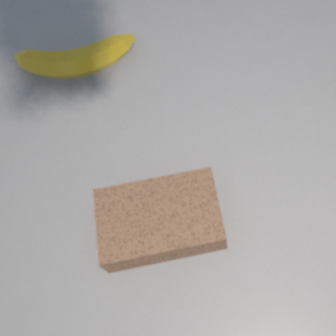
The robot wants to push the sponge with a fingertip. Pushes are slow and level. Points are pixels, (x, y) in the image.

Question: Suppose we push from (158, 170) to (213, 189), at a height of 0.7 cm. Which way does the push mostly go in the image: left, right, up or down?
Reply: right

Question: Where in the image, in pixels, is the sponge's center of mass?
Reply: (160, 219)

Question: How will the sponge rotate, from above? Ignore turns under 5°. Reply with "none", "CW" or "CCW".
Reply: CW
